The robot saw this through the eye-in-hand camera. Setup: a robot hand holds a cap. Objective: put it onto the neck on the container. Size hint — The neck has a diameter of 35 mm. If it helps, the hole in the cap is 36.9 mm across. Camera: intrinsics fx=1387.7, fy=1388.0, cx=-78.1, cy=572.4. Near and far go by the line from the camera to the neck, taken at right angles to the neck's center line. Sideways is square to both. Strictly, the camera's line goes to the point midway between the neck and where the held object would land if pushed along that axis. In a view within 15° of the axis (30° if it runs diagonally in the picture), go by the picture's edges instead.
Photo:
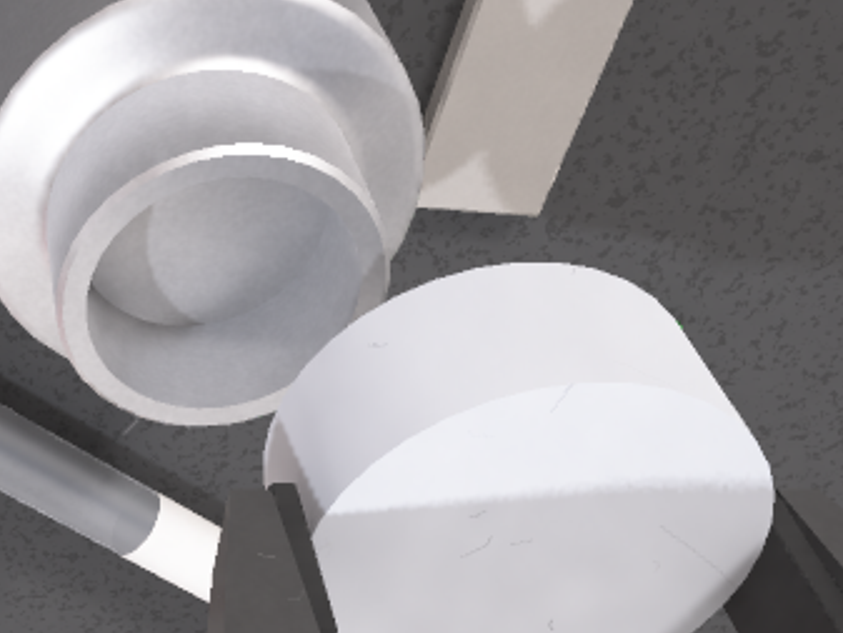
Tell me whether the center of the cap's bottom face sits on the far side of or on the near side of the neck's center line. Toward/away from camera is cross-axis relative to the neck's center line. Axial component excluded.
far side

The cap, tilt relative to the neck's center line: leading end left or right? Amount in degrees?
0°

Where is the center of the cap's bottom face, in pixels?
(471, 438)

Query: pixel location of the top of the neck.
(222, 300)

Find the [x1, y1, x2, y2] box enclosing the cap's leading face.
[262, 260, 690, 583]

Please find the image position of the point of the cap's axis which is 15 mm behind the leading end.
(519, 547)

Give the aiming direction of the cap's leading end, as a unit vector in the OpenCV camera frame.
[0.00, -0.70, 0.71]

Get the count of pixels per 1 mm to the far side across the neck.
7.8

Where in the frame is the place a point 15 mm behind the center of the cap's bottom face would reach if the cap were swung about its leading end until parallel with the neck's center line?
(519, 547)

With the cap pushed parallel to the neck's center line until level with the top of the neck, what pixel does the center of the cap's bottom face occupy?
(415, 313)
